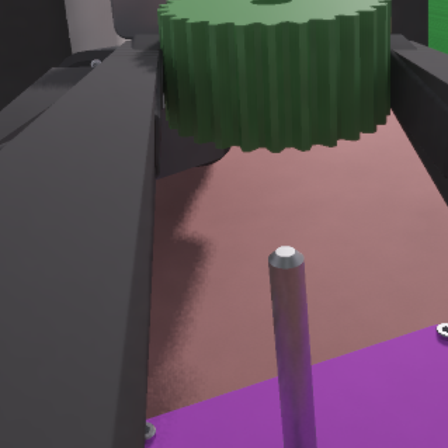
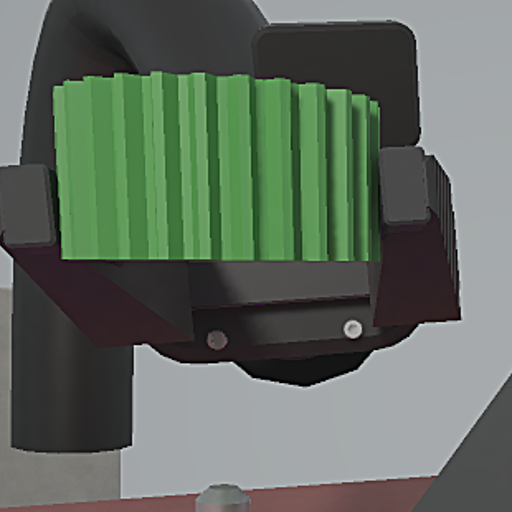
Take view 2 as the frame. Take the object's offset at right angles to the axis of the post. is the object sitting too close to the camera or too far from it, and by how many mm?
too far from the camera, 2 mm
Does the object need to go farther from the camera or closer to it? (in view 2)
Closer to the camera, by 2 mm.
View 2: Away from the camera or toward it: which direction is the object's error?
Away from the camera.
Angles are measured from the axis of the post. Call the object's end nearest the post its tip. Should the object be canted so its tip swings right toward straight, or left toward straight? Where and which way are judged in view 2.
Left
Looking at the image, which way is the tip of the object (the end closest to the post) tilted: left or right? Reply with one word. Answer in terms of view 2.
right
